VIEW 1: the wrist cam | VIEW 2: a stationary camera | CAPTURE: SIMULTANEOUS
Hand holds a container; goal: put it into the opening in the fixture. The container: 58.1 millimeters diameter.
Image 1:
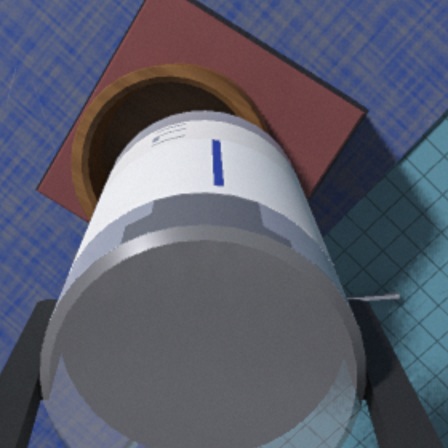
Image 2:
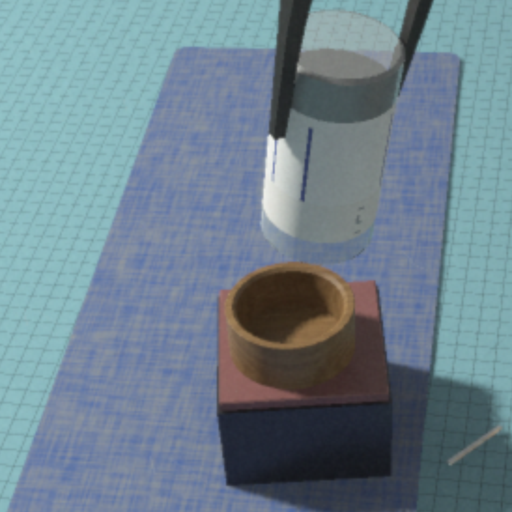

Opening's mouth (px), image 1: [169, 167]
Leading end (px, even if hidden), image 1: [203, 205]
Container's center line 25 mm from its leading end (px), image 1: [203, 233]
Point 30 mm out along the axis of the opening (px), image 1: [157, 180]
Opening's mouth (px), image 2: [289, 303]
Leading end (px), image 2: [316, 229]
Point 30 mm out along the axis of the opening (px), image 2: [286, 260]
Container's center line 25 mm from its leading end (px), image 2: [321, 190]
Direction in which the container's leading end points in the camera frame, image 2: [-0.07, 0.61, 0.79]
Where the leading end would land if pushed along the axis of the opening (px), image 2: [319, 296]
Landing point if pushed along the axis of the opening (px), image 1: [215, 181]
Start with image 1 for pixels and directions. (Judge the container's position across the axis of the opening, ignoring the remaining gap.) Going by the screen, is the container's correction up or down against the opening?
The correction is up on the screen.
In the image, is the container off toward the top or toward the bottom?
Bottom
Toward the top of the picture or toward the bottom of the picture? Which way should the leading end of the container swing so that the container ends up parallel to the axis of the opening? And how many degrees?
6° down
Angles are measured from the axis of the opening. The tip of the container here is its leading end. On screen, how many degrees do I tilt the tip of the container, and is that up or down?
6°, down
